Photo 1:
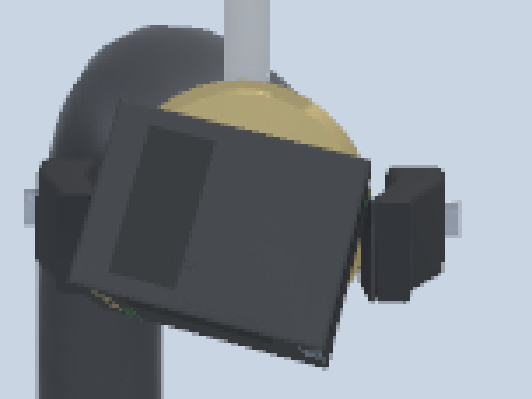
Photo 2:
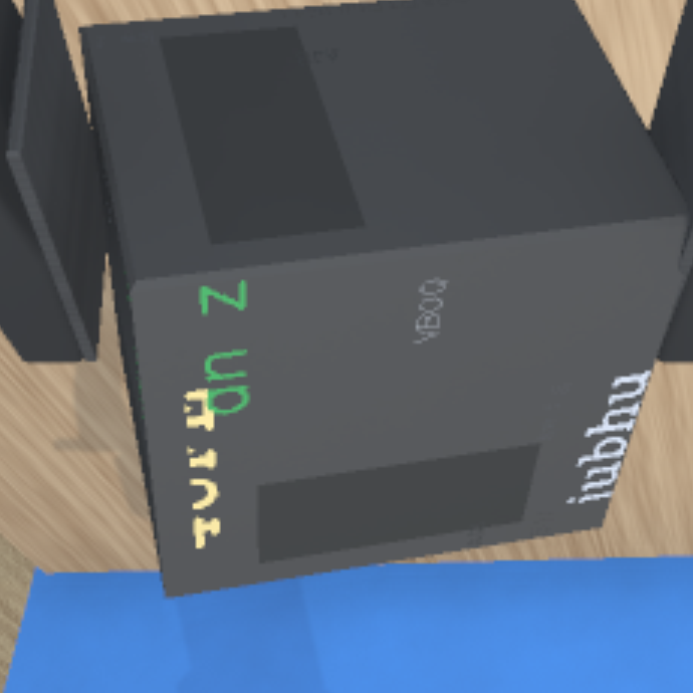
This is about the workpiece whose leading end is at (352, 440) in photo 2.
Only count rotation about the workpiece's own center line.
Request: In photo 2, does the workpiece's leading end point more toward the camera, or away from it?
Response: Away
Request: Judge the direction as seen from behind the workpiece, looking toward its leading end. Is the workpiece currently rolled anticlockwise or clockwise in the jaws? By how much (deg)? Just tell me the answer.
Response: Anticlockwise, 13°
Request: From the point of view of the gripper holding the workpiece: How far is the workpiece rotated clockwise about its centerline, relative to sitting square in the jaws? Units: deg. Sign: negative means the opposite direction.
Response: -13
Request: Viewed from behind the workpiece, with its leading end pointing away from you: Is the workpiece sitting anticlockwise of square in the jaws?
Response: Yes
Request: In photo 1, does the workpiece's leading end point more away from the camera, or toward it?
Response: Toward
